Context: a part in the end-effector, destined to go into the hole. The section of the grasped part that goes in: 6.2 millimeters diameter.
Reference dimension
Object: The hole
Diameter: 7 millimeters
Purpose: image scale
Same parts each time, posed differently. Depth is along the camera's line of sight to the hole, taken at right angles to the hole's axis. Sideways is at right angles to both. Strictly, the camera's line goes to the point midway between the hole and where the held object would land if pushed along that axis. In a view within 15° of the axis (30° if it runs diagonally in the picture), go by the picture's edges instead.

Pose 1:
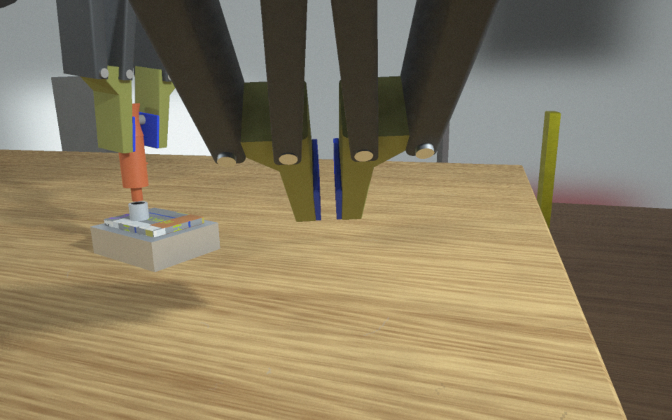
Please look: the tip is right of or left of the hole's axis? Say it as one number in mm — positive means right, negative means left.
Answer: 0.0
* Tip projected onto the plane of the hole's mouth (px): (137, 203)
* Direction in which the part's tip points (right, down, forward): [0.01, 0.97, 0.24]
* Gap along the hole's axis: 1.6 mm

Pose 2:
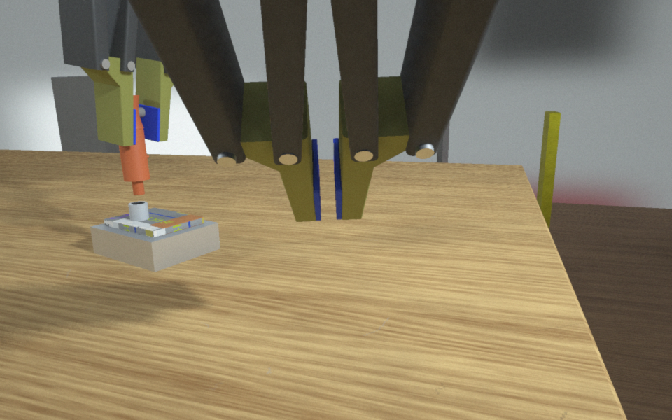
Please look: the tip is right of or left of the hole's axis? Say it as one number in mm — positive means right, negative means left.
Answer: 1.3
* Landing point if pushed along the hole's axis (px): (140, 204)
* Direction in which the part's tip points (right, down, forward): [0.04, 0.97, 0.22]
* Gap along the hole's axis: 5.9 mm

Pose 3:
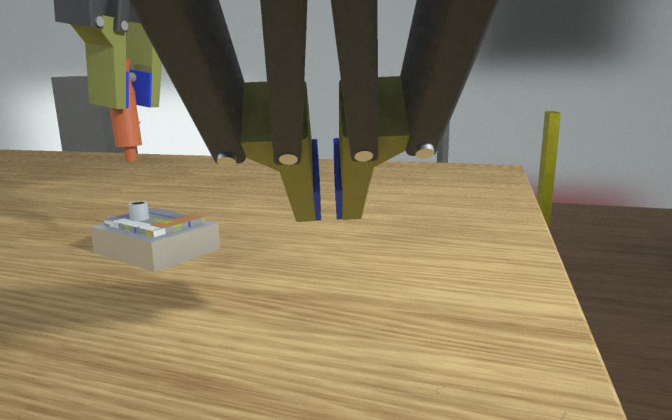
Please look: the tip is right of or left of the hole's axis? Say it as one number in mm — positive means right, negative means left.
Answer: -0.8
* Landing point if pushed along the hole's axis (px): (136, 203)
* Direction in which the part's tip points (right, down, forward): [0.05, 0.97, 0.22]
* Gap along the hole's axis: 25.3 mm

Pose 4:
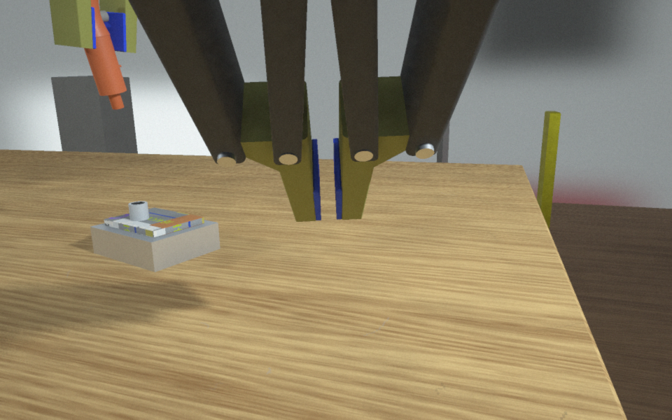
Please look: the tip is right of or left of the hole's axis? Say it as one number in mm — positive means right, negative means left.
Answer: -4.2
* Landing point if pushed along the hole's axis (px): (130, 204)
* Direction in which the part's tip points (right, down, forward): [0.11, 0.89, 0.44]
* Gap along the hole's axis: 55.0 mm

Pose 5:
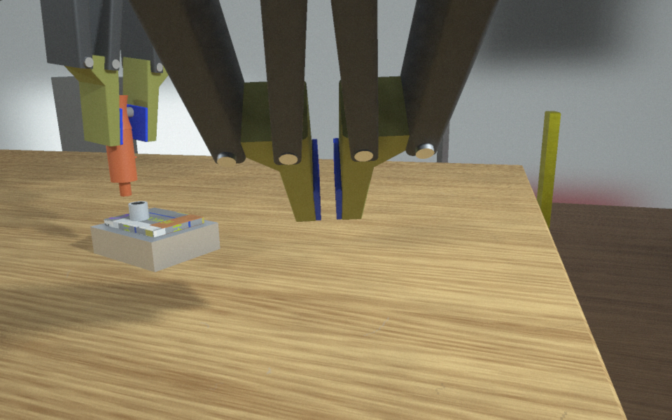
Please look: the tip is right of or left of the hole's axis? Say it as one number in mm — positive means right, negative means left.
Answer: -5.8
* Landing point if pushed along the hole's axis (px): (127, 205)
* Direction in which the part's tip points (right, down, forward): [0.01, 0.97, 0.24]
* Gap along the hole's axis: 6.1 mm

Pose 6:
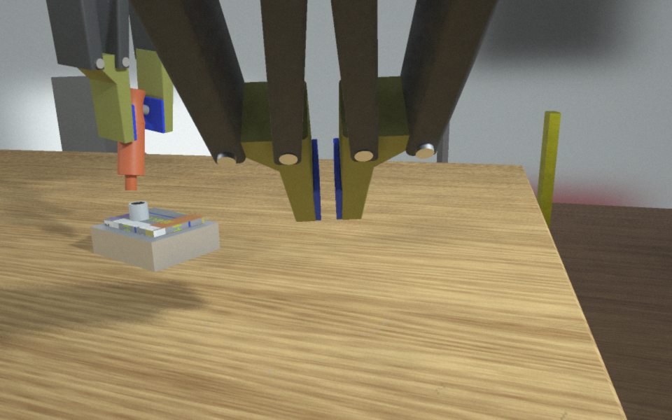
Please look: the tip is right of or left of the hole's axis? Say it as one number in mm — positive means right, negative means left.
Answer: -2.9
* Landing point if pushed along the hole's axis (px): (132, 207)
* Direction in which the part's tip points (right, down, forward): [-0.03, 1.00, 0.03]
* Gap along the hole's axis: 9.8 mm

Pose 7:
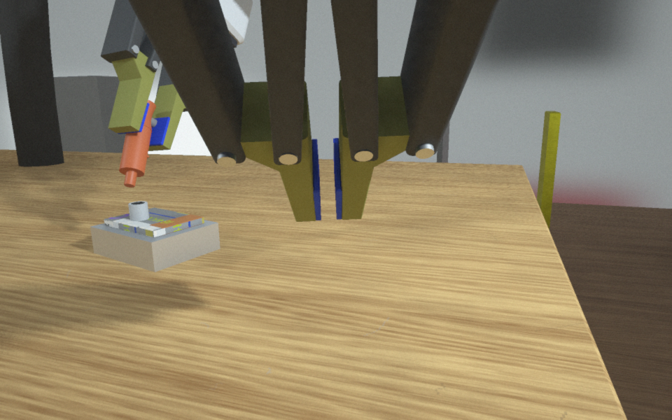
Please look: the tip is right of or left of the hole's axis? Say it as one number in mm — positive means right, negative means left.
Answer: -3.5
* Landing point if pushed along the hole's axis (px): (131, 202)
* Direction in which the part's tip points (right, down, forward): [-0.01, 0.94, -0.34]
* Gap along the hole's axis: 10.1 mm

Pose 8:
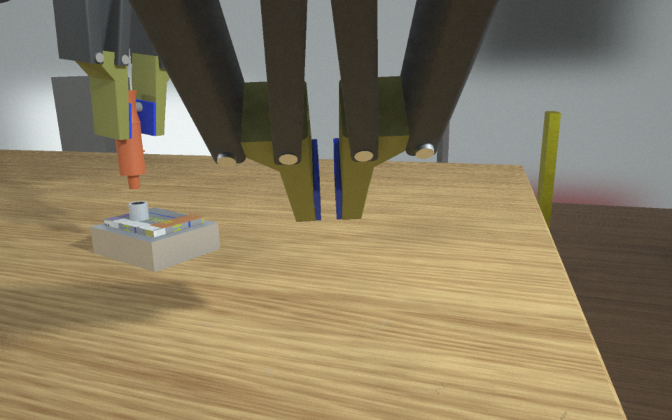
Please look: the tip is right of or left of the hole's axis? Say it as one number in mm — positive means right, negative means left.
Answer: -0.8
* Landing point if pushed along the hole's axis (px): (136, 202)
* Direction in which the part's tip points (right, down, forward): [0.01, 0.97, 0.24]
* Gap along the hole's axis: 8.8 mm
